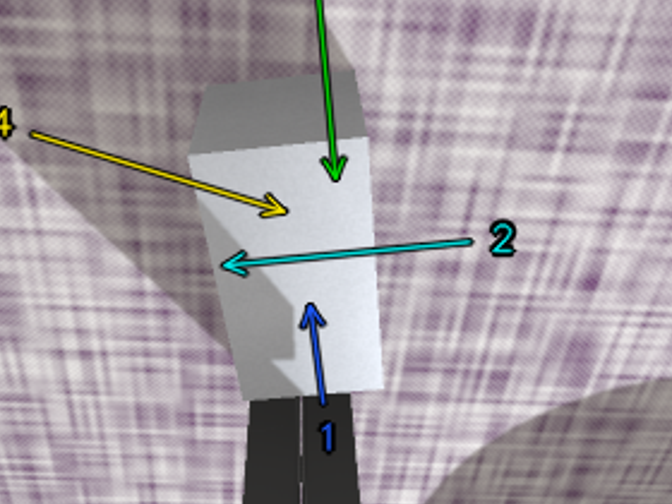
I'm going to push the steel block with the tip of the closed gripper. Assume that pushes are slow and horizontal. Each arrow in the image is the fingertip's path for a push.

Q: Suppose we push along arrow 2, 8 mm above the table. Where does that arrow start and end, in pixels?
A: From (470, 242) to (224, 265)

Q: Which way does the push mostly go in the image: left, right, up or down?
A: left

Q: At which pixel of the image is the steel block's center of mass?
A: (296, 240)

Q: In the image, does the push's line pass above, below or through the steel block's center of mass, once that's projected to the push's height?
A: Below it

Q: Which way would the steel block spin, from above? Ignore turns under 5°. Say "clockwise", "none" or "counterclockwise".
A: clockwise
